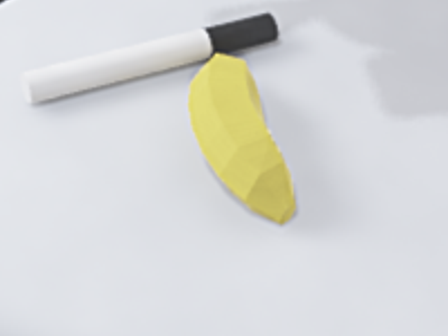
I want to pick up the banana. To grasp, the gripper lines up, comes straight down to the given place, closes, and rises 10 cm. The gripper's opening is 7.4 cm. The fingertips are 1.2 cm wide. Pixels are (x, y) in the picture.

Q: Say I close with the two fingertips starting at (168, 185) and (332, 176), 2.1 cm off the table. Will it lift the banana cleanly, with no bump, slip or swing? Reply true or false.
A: false
